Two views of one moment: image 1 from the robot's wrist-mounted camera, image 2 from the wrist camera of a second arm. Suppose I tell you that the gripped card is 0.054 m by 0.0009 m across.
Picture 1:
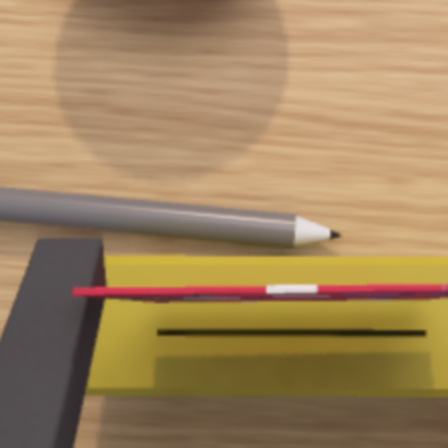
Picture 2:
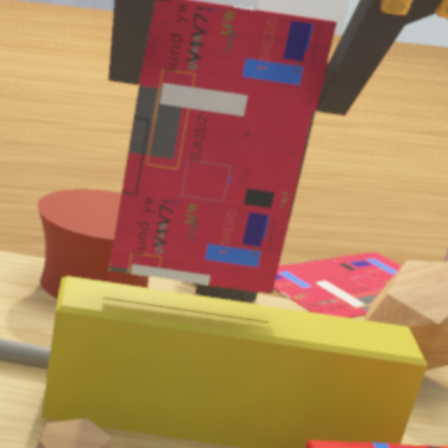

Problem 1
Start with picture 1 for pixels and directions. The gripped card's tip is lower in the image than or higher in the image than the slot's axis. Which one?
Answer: Higher
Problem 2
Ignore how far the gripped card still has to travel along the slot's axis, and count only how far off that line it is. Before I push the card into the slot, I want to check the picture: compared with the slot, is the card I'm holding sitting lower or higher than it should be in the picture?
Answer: higher
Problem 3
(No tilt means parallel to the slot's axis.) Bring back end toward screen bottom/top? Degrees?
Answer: Toward screen bottom, 3°
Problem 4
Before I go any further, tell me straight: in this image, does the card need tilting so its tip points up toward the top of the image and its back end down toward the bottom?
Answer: Yes
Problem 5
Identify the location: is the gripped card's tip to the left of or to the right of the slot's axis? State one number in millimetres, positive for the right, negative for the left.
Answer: 0
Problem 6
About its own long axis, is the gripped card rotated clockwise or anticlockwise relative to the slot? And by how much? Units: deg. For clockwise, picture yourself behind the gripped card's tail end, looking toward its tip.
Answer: 1 degree anticlockwise
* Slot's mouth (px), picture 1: [291, 332]
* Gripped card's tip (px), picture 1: [293, 299]
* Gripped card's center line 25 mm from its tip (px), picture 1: [293, 297]
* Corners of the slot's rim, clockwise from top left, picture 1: [161, 328], [421, 329], [421, 337], [161, 336]
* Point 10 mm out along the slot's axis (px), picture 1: [291, 336]
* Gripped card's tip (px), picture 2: [190, 282]
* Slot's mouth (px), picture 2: [185, 310]
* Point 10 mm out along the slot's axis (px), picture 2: [191, 282]
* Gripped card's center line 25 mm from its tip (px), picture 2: [205, 208]
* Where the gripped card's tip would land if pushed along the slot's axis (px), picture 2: [186, 301]
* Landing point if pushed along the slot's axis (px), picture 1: [293, 297]
